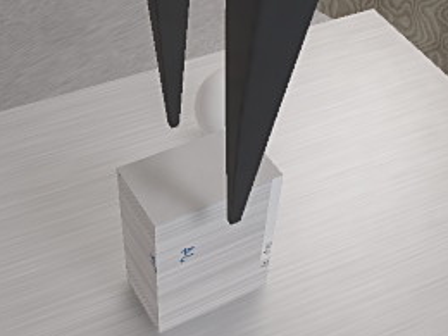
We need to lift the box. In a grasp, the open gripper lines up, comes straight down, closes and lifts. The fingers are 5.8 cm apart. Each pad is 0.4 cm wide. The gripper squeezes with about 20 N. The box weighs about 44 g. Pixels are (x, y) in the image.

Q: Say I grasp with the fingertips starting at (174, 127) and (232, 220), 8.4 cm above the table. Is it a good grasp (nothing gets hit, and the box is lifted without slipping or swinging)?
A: No
